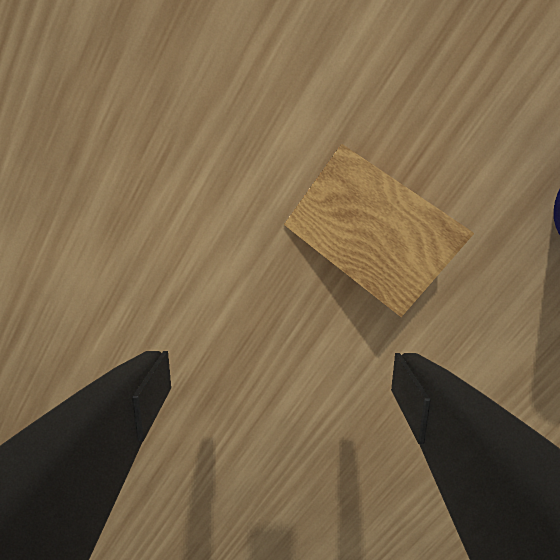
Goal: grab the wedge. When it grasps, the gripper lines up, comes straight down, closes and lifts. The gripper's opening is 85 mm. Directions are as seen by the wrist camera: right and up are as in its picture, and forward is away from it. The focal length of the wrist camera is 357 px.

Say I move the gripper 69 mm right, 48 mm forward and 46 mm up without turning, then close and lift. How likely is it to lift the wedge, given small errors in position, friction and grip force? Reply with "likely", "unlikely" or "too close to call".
unlikely

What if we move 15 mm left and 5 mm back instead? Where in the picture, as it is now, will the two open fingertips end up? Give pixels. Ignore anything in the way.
(125, 373) and (356, 375)

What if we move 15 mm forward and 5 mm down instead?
(180, 372) and (381, 374)

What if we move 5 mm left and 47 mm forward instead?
(188, 346) and (354, 348)

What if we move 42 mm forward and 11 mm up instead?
(195, 326) and (366, 327)
